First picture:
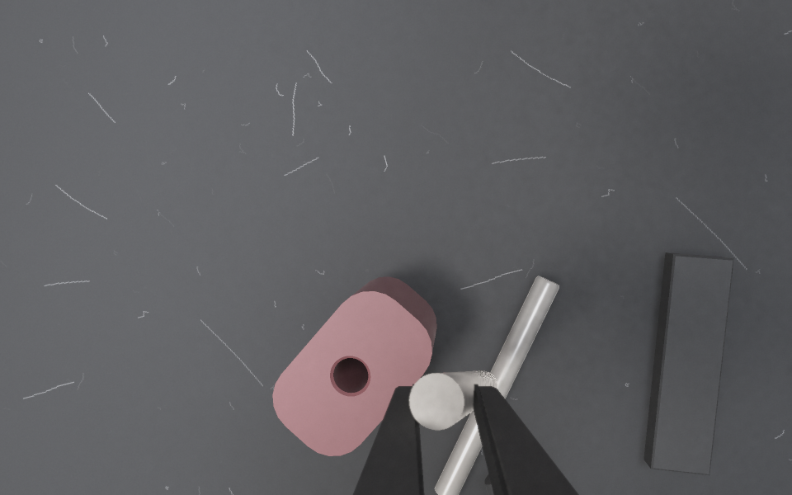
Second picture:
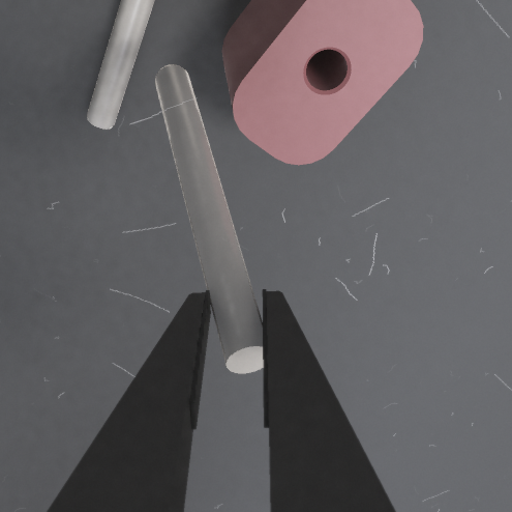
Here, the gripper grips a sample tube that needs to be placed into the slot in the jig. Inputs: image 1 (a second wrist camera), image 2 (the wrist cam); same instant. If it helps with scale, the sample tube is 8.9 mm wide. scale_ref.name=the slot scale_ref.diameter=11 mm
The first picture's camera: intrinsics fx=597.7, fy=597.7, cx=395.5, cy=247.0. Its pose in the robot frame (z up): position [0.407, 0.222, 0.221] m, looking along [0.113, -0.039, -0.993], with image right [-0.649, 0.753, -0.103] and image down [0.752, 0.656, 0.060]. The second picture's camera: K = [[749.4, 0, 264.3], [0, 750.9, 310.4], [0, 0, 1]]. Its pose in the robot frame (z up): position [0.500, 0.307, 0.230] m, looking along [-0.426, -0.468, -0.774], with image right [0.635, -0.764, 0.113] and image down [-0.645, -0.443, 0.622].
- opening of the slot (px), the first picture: [350, 376]
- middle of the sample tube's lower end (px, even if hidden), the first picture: [482, 385]
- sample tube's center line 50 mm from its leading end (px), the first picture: [463, 392]
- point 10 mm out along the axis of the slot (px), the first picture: [344, 385]
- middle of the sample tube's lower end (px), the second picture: [171, 78]
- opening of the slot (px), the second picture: [327, 71]
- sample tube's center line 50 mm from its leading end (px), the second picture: [209, 217]
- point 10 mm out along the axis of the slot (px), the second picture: [334, 86]
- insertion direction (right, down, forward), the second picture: [-0.11, -0.62, 0.77]
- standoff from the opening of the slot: 1.3 mm
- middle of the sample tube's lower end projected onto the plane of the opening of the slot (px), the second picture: [171, 76]
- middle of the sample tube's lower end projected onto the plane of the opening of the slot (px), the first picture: [482, 384]

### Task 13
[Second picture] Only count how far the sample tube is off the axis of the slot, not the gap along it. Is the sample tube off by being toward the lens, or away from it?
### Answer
Toward the lens, 10.0 mm.

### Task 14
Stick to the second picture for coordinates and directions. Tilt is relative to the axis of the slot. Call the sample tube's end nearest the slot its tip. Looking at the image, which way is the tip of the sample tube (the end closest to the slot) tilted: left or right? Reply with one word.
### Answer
left

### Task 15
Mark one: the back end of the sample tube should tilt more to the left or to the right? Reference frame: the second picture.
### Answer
left

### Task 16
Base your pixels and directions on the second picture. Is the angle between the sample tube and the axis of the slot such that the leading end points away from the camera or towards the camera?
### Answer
towards

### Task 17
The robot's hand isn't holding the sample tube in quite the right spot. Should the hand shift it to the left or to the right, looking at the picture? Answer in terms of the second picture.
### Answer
It should shift it to the right.

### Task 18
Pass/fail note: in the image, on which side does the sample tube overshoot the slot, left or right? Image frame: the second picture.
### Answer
Left
